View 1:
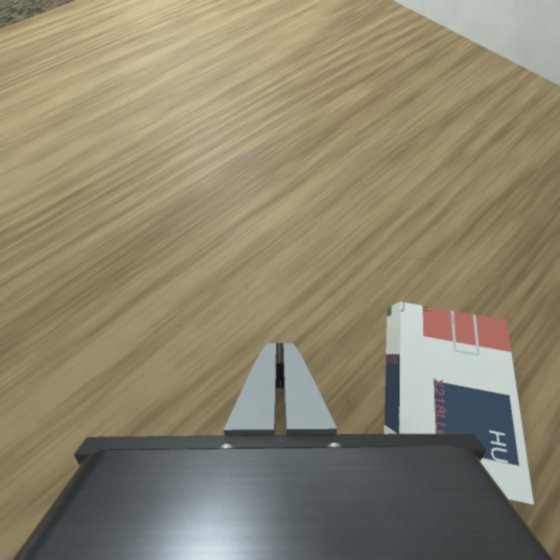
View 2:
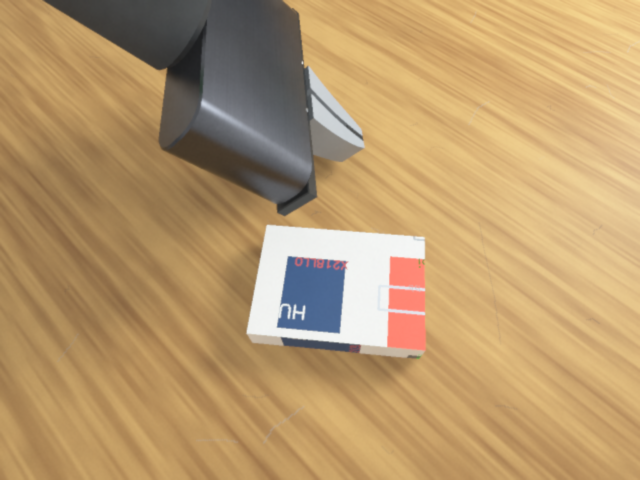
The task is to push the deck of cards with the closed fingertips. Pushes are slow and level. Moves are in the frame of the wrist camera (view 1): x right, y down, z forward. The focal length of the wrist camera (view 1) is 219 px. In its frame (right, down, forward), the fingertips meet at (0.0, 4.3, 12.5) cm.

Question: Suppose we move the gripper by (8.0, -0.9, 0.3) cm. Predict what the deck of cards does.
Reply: It slides, and turns clockwise by about 15° (seen from above).
